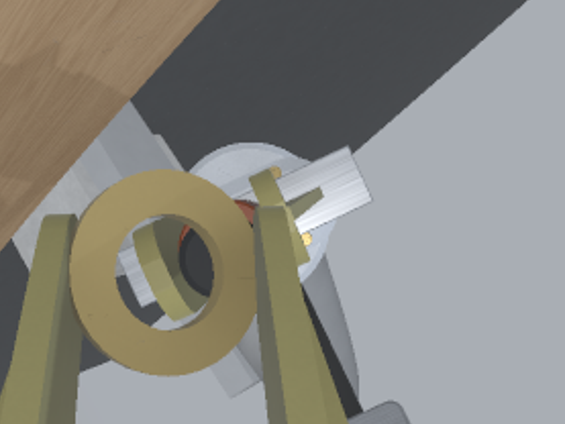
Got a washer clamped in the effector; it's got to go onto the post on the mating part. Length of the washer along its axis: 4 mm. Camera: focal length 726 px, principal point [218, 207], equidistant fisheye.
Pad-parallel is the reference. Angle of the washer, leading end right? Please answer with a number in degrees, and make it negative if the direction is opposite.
-24

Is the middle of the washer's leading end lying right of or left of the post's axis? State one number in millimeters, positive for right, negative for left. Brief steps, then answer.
Leading end at [162, 273], post at [219, 258]
Gap along the axis ≈ 10.0 mm
Pushed straight on, it lands at [170, 267]
Its miss has a component of 48.5 px left
Scale that way ≈ 5.37 px/mm
Offset = 48.5 / 5.37 = 9.0 mm
Answer: -9.0

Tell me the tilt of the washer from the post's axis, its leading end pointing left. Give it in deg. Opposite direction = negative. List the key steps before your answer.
Leading end at [162, 273]
10 mm back along its center line: [185, 270]
If it were straight, that would be at [152, 279]
The difference has a component of 31.5 px right
At about 6.21 px/mm, that's 31.5 / 6.21 = 5.1 mm
Its rear end leans asin(5.1 / 10) = 31° that way, so its leading end points left
Answer: 31

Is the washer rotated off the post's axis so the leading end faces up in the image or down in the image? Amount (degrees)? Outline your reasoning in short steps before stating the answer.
Leading end at [162, 273]
10 mm back along its center line: [185, 270]
If it were straight, that would be at [152, 279]
The difference has a component of 9.1 px up in the image
At about 6.24 px/mm, that's 9.1 / 6.24 = 1.5 mm
Its rear end leans asin(1.5 / 10) = 9° that way, so its leading end points down in the image
Answer: down, 9°

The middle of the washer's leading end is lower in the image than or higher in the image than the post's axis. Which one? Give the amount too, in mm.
lower, 1.8 mm

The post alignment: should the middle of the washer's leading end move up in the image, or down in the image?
up
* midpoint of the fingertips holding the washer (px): [166, 232]
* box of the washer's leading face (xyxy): [64, 173, 251, 373]
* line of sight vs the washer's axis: 22°
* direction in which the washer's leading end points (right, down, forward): [-0.43, 0.13, 0.89]
